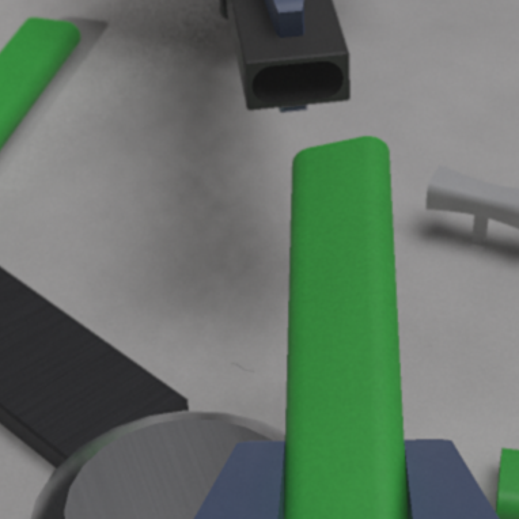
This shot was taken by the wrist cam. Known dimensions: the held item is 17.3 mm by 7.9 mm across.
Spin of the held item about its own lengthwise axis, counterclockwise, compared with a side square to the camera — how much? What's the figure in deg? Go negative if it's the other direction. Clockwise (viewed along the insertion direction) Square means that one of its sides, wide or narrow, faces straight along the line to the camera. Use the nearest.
14
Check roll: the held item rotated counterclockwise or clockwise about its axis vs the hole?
Counterclockwise
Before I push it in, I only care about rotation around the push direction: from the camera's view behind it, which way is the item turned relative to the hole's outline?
Counterclockwise
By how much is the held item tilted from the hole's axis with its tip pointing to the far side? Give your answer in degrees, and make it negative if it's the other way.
-2
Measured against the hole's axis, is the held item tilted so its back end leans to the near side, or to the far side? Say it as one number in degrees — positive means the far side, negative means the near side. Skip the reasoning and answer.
2
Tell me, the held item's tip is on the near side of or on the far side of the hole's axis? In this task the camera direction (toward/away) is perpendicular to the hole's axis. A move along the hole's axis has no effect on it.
Near side
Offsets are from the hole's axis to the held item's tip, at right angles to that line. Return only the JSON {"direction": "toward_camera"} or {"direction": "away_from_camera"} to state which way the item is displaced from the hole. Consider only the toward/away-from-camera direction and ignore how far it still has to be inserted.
{"direction": "toward_camera"}
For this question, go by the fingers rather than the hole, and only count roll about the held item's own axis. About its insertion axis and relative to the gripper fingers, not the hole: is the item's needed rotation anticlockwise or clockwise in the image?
clockwise
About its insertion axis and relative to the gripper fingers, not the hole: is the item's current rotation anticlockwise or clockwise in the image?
anticlockwise
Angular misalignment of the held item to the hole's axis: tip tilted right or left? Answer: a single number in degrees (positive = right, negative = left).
9
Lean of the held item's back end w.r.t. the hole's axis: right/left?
Left
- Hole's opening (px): (297, 82)
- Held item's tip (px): (340, 159)
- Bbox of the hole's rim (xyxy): [252, 60, 343, 103]
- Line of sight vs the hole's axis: 32 degrees
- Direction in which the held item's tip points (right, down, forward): [-0.01, -0.74, 0.67]
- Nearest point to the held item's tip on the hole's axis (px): (320, 171)
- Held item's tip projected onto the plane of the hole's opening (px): (316, 70)
